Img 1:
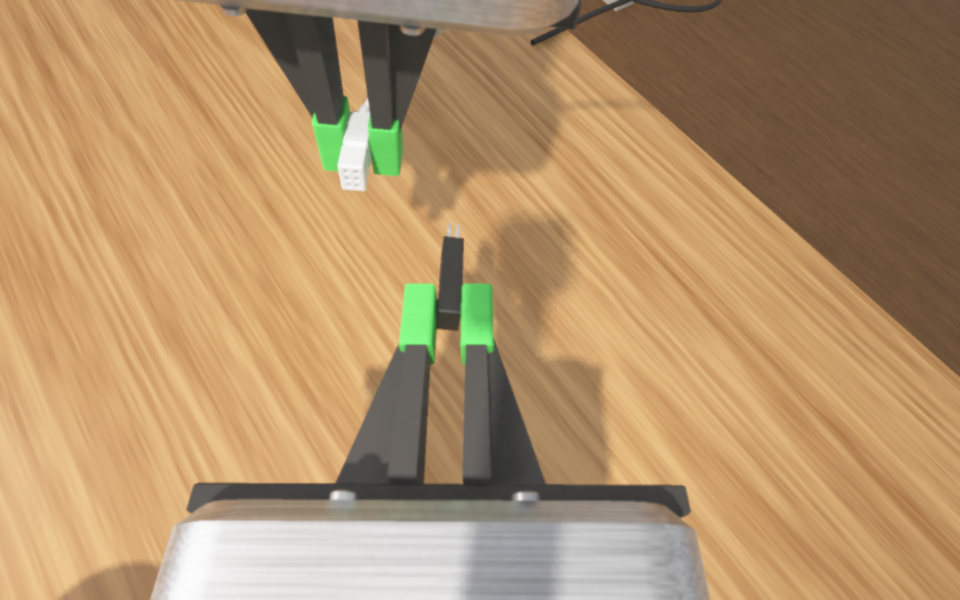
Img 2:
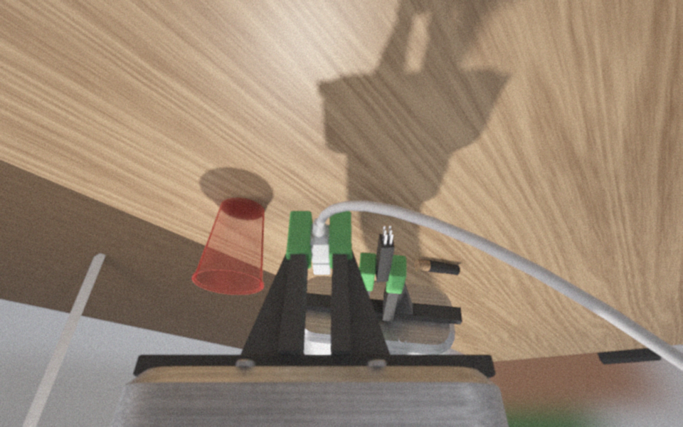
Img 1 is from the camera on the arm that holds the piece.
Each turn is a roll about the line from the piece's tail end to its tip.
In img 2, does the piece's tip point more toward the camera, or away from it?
toward

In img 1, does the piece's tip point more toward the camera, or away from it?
away
